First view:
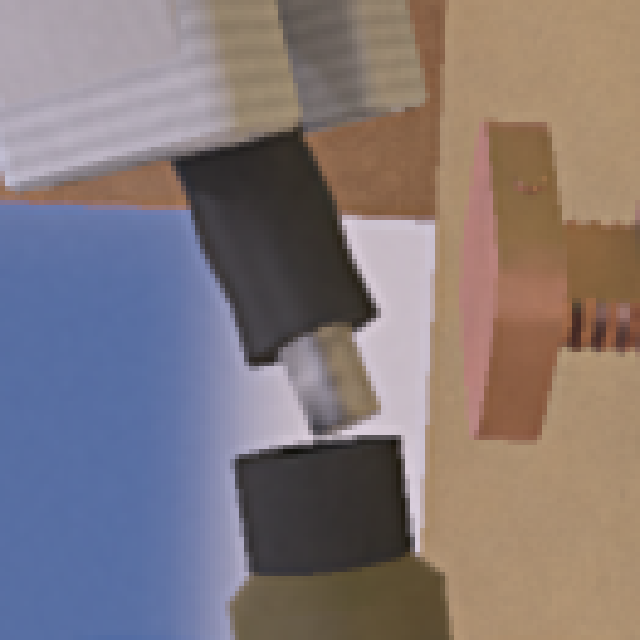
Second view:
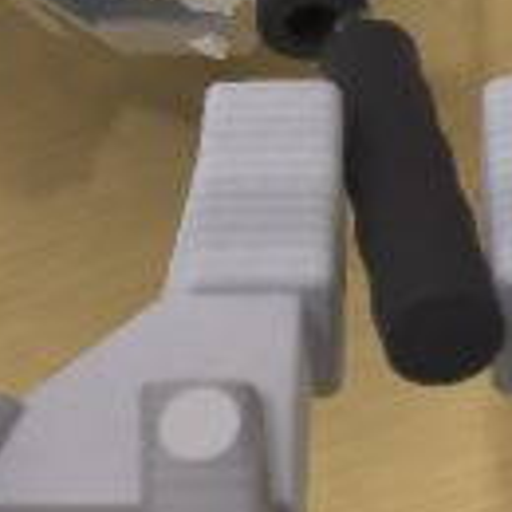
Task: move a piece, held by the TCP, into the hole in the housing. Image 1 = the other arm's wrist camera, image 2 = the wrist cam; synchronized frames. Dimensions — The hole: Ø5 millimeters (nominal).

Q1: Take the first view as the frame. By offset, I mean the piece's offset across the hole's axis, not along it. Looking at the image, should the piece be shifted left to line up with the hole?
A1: Yes
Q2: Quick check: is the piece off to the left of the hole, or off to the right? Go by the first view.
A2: It's off to the right.
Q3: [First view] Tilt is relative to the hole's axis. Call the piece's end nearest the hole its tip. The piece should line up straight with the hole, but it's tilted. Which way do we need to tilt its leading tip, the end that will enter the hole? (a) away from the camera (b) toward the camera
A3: a
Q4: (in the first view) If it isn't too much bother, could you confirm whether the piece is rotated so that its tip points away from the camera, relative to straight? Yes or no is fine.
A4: No
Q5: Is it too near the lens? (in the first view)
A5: No
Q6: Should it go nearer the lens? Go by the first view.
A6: Yes
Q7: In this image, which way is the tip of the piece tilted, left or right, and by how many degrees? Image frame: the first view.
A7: Right, 14 degrees
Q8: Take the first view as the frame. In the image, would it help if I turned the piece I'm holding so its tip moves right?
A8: No
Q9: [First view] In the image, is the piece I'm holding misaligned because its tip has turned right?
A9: Yes
